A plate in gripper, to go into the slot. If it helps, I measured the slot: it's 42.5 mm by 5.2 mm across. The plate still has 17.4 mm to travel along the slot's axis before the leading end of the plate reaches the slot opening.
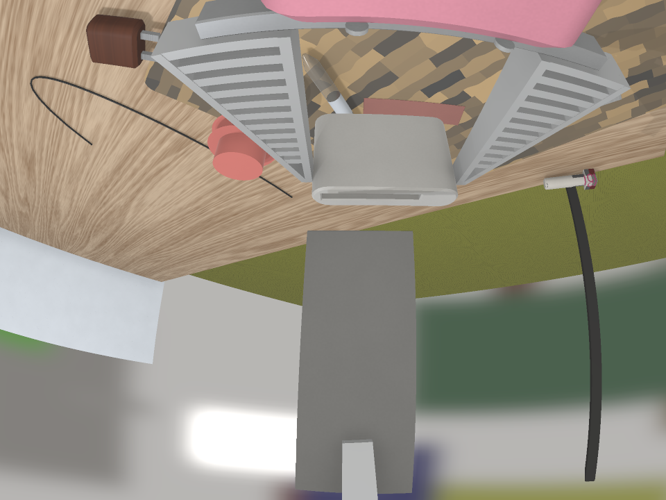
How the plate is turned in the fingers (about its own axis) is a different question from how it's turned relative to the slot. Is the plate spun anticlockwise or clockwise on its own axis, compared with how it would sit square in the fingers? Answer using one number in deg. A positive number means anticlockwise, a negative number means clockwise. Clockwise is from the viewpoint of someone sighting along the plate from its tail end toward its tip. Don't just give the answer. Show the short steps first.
Across its tip, its midline runs from (308, 232) to (412, 232)
Square in the fingers, that would run from (307, 231) to (411, 234)
So it's rolled about 3° anticlockwise
Final answer: 3
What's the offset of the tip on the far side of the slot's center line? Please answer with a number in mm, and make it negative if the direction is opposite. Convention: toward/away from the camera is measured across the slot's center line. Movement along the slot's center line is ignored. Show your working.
Tip at (359, 232), slot at (372, 197)
Gap along the axis ≈ 17.4 mm
Pushed straight in, it lands at (358, 194)
Its miss has a component of 3.6 px nearer to the camera
Scale that way ≈ 1.14 px/mm
Offset = 3.6 / 1.14 = 3.2 mm
Final answer: -3.2
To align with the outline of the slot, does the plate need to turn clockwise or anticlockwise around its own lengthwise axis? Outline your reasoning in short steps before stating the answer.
Across its tip, its midline runs from (308, 232) to (412, 232)
Matched to the slot, that would run from (307, 231) to (411, 234)
So it's rolled about 4° anticlockwise
Final answer: clockwise
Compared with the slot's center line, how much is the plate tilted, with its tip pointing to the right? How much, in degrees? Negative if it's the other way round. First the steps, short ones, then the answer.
Tip at (359, 232)
50 mm back along its center line: (357, 361)
If it were straight, that would be at (362, 361)
The difference has a component of 4.4 px to the left
At about 2.78 px/mm, that's 4.4 / 2.78 = 1.6 mm
Its tail end leans asin(1.6 / 50) = 2° that way, so its tip points to the right
Final answer: 2
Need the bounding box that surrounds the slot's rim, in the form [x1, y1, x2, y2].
[321, 194, 421, 201]
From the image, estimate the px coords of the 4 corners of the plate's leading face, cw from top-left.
(307, 230), (412, 230), (411, 234), (308, 234)
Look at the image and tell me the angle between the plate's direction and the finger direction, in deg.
4°
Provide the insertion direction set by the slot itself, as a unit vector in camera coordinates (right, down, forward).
[0.00, -0.94, 0.35]
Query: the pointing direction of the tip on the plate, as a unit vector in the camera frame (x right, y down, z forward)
[0.03, -0.94, 0.35]
